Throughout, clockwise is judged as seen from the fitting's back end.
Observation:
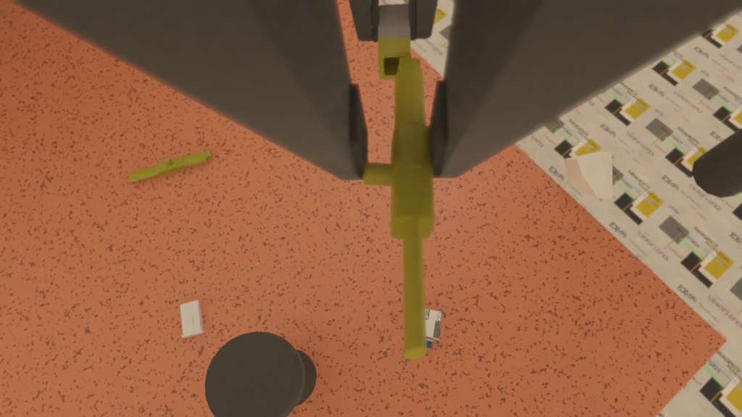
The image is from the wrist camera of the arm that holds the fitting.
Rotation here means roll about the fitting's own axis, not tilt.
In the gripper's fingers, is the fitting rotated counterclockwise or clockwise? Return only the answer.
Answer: Clockwise
